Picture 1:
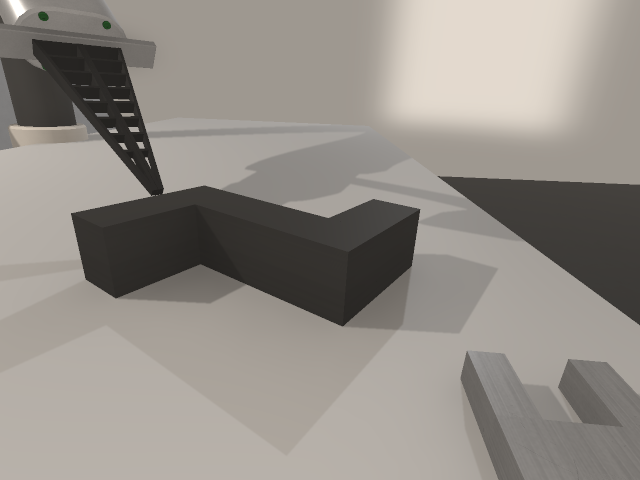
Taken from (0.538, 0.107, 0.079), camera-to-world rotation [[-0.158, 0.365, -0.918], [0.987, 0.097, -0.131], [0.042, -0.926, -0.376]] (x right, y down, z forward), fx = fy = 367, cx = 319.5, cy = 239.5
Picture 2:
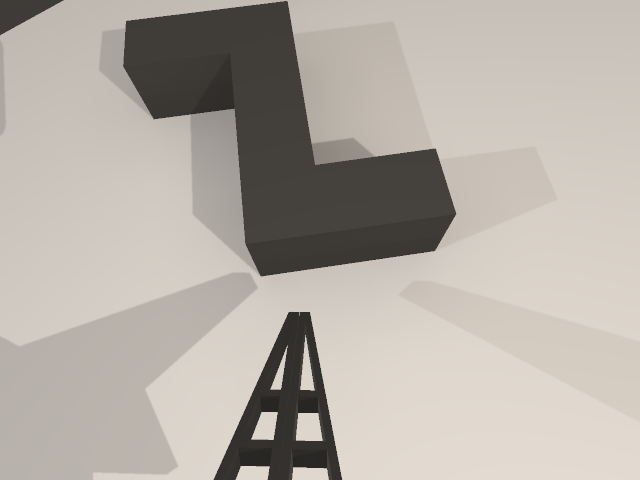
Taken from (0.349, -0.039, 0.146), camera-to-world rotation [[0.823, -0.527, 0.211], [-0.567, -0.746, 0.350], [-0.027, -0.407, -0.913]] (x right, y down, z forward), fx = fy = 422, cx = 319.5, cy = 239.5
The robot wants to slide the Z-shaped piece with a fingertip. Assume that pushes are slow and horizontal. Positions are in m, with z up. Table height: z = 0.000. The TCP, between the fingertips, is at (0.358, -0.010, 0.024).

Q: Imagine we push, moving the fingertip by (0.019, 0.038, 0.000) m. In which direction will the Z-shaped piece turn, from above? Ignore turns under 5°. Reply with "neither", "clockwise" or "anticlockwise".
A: neither
